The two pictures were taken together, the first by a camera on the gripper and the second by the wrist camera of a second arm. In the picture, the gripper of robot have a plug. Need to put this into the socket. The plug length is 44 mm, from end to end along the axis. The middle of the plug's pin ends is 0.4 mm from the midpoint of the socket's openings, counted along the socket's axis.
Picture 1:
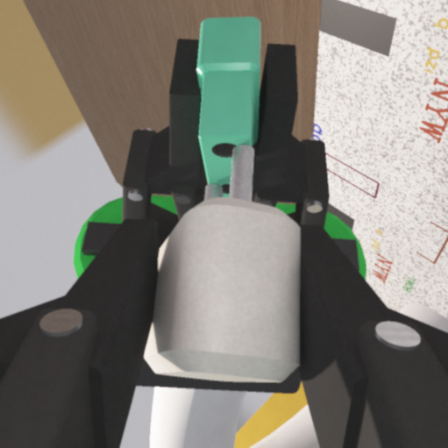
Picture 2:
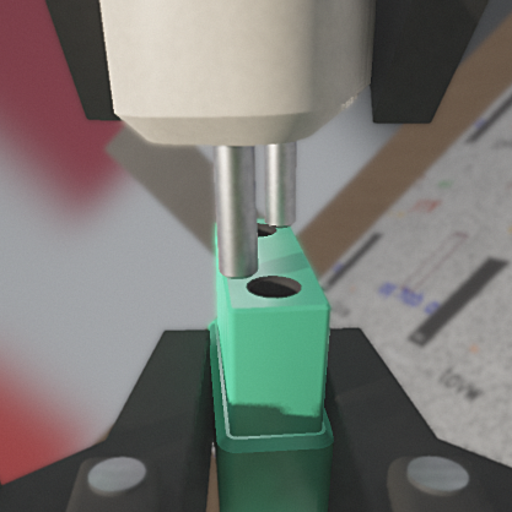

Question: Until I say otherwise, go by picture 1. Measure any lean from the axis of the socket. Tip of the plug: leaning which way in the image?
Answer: Right
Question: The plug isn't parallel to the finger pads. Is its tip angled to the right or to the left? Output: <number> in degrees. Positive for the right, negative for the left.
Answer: 3
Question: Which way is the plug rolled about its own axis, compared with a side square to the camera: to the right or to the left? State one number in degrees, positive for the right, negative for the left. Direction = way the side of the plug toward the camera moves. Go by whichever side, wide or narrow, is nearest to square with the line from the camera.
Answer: 18
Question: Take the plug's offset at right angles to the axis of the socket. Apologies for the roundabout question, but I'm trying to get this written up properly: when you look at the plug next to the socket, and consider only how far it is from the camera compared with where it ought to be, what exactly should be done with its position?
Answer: Move it farther from the camera
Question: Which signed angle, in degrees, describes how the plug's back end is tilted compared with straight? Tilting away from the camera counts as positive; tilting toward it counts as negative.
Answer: -2°
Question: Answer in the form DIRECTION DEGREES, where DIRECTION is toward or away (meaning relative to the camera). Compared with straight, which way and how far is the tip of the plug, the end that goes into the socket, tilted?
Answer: away 2
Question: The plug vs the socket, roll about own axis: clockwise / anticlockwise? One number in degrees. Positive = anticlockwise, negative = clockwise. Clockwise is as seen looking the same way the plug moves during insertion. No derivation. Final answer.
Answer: -23
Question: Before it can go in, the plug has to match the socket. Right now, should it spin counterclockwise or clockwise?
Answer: counterclockwise
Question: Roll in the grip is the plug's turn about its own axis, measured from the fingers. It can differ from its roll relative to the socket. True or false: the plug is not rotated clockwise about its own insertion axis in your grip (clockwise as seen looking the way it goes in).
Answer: False
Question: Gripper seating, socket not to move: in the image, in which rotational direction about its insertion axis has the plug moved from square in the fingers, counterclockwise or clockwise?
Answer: Clockwise
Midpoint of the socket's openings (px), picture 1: (228, 171)
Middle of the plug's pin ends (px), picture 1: (227, 168)
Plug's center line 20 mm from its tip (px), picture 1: (220, 253)
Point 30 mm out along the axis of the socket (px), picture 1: (222, 302)
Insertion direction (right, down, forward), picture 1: [0.06, -0.93, 0.37]
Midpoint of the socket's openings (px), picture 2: (263, 255)
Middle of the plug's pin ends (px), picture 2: (262, 246)
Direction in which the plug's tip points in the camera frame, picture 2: [0.05, 0.89, 0.45]
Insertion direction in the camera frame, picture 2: [0.02, 0.88, 0.48]
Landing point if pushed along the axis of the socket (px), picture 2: (262, 249)
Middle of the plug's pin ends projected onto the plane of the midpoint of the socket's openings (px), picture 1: (227, 167)
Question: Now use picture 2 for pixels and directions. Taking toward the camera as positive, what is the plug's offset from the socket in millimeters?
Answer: -2 mm
